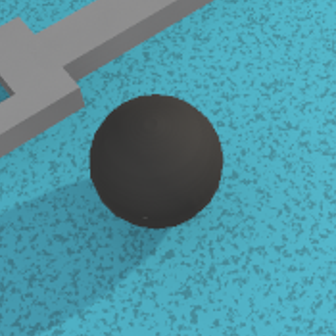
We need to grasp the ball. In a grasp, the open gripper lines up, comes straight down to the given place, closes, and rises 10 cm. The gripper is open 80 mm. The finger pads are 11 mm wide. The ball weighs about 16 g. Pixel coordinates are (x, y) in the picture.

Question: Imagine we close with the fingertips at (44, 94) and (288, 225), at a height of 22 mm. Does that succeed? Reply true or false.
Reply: true
